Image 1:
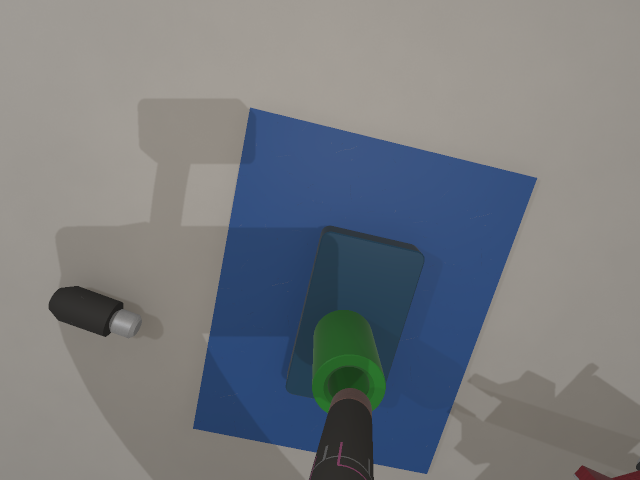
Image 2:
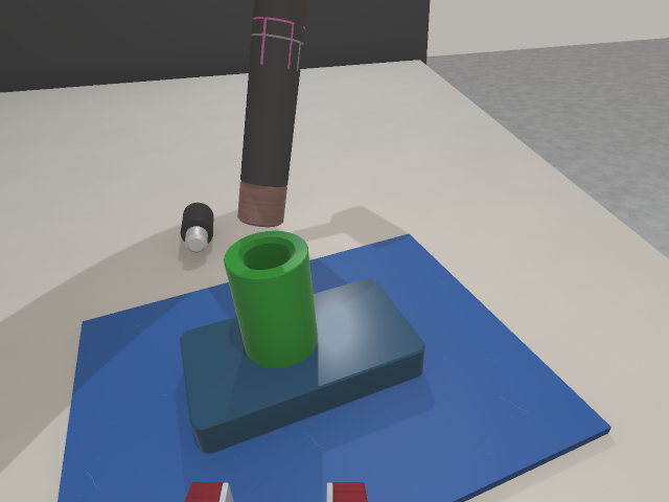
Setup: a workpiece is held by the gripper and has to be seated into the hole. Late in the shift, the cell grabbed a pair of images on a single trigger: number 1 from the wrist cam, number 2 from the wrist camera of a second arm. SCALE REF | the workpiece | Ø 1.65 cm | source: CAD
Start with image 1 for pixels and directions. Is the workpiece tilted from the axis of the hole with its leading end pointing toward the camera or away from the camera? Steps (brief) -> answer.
If it were straight, the workpiece would be seen about 37° from end-on
It's seen about 18° from end-on
Its rear end leans 37 - 18 = 19° toward the camera, so its leading end points away from the camera
Final answer: away
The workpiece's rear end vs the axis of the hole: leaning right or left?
left
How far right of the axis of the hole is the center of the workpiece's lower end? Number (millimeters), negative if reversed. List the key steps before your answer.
Leading end at (351, 408), hole at (349, 388)
Gap along the axis ≈ 13.4 mm
Pushed straight in, it lands at (348, 388)
Its miss has a component of 0.4 px left
Scale that way ≈ 2.32 px/mm
Offset = 0.4 / 2.32 = 0.2 mm
Final answer: -0.2
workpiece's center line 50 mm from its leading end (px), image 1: (343, 470)
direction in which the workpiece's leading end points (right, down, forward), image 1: [0.12, 0.07, 0.99]
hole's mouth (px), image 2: (266, 252)
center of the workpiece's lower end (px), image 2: (260, 221)
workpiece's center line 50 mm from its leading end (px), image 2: (274, 73)
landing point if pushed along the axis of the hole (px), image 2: (265, 252)
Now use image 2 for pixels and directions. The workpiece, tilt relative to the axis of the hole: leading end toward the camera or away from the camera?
toward
